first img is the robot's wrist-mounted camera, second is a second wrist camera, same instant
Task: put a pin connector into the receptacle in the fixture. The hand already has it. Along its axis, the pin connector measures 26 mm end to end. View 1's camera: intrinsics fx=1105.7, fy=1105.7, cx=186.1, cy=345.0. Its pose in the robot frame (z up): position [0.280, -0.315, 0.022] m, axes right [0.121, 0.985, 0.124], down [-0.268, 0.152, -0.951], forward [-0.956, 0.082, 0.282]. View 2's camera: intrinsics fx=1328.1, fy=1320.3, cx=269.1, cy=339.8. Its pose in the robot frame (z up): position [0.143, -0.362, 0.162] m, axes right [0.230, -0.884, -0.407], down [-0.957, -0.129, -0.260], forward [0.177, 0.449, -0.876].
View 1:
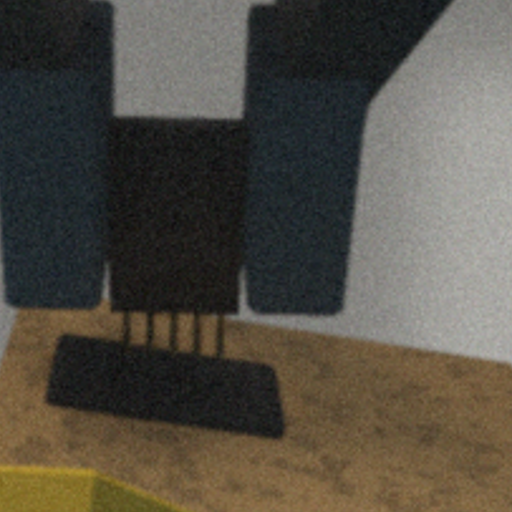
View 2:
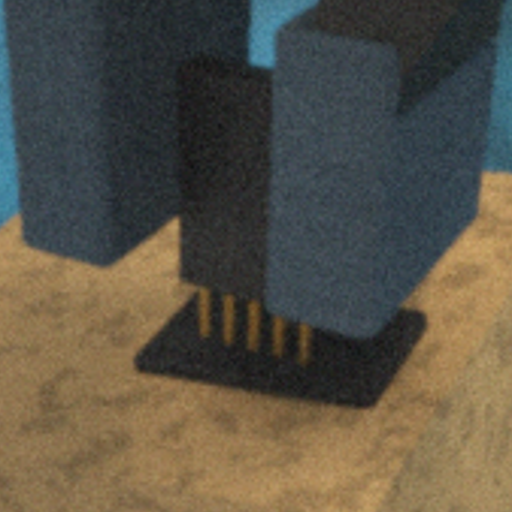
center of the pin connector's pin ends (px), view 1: (173, 352)
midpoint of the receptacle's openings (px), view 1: (168, 376)
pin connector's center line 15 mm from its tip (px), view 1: (176, 228)
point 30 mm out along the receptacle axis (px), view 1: (220, 101)
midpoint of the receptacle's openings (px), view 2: (278, 333)
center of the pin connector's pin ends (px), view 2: (254, 347)
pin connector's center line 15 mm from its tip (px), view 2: (257, 199)
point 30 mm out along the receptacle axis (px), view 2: (224, 29)
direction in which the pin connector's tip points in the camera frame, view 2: [-0.03, 0.85, 0.52]
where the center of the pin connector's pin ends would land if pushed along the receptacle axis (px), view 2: (256, 356)
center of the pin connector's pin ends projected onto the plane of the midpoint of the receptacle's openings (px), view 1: (171, 360)
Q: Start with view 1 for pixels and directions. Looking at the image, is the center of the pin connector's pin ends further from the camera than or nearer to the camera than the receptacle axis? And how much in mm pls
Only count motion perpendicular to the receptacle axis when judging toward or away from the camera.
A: 4 mm further
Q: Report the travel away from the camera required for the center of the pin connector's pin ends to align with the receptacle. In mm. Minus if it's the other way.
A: -4
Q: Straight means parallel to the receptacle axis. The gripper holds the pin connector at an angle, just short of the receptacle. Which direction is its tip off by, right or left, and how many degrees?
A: Right, 8 degrees
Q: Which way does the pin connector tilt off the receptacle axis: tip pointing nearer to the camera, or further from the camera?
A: further
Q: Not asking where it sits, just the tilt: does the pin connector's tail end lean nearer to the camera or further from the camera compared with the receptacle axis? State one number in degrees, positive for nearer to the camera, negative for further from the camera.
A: 6
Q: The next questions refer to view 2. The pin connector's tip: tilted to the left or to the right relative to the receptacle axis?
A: left
